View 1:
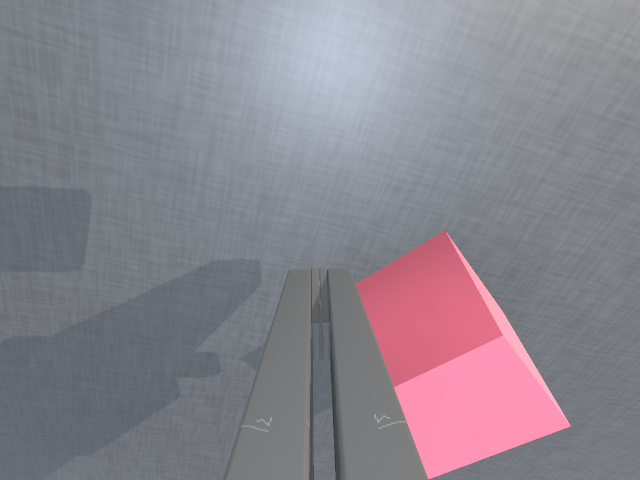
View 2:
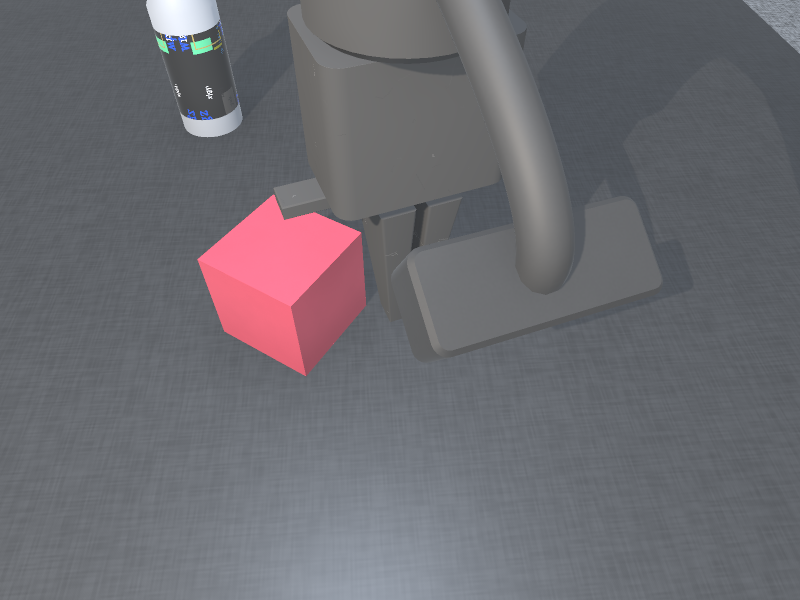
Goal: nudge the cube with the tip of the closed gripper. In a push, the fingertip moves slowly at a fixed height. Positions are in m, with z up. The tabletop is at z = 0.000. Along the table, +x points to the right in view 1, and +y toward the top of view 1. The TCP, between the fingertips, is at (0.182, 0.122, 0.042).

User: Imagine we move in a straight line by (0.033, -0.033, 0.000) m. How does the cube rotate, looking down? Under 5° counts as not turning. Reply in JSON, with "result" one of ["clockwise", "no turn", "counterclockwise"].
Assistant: {"result": "no turn"}
